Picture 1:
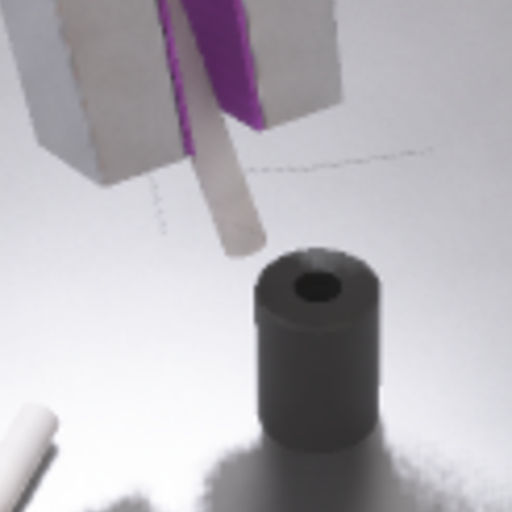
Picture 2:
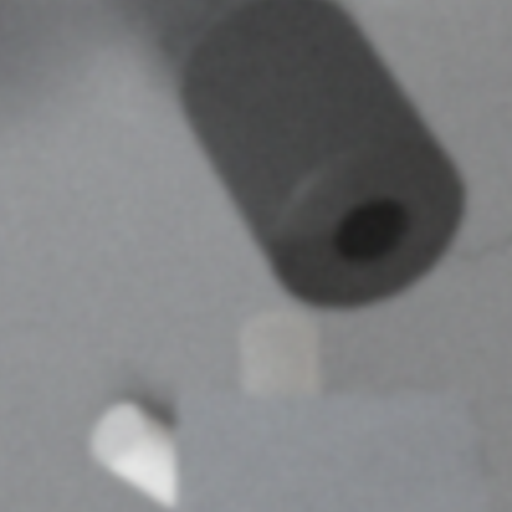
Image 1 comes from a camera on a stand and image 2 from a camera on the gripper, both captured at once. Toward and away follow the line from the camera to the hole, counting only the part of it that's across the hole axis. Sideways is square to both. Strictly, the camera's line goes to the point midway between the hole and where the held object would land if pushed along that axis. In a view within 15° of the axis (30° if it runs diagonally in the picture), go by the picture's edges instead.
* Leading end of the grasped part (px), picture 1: [245, 245]
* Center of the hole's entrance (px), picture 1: [317, 286]
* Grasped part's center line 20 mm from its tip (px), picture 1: [182, 72]
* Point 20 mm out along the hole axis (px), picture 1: [317, 125]
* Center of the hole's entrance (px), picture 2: [371, 231]
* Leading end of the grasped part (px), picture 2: [278, 334]
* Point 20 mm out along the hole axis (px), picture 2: [511, 452]
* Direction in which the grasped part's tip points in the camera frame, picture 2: [0.00, -0.79, 0.61]
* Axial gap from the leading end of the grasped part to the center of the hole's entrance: 2.4 mm
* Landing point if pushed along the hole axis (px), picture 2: [264, 309]
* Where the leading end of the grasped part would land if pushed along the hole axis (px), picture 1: [246, 264]
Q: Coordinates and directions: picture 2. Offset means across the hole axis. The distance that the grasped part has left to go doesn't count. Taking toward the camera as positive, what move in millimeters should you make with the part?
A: 1.1 mm
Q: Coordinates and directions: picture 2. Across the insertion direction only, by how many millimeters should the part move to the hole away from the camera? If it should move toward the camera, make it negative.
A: -1.1 mm
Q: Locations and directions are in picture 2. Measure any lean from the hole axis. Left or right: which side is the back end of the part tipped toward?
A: Left
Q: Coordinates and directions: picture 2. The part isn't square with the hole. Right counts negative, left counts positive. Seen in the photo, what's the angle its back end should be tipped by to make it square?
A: -19.9°
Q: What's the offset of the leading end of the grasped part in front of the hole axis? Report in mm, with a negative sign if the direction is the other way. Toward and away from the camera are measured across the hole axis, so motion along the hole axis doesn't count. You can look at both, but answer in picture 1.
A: -3.5
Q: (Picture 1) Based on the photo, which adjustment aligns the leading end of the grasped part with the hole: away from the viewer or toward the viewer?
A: Toward
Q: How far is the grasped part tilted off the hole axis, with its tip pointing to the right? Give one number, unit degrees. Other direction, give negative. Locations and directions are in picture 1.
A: 17.0
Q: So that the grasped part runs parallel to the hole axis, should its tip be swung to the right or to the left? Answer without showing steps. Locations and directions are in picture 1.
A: Left
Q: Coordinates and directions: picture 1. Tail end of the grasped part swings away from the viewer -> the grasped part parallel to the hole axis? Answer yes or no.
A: No
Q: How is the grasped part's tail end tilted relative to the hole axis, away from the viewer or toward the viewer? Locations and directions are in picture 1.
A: Away
